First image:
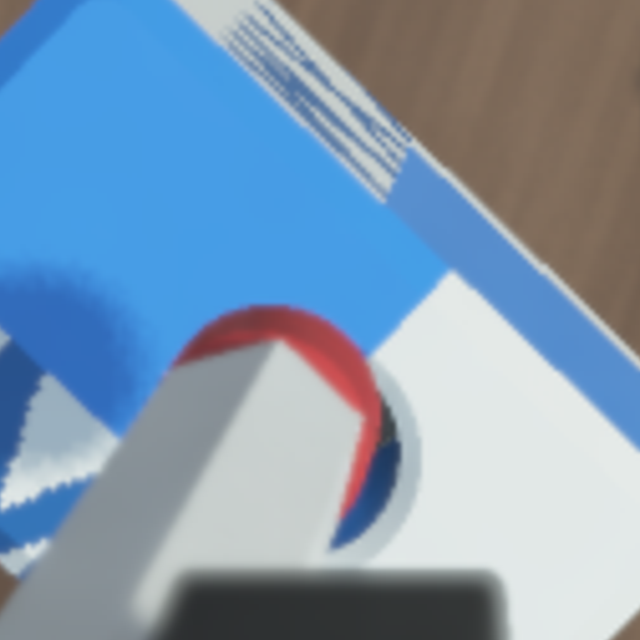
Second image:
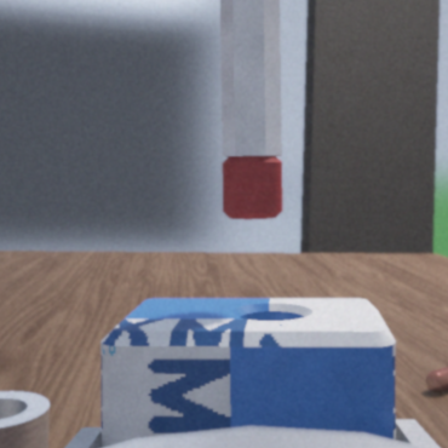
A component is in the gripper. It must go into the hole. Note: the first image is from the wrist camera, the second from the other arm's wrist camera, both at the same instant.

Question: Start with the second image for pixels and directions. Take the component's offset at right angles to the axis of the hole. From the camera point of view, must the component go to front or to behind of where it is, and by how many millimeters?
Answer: To front, 4.0 mm
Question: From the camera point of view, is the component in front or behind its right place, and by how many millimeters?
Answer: Behind, 4.0 mm
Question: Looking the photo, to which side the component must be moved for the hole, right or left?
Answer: Right
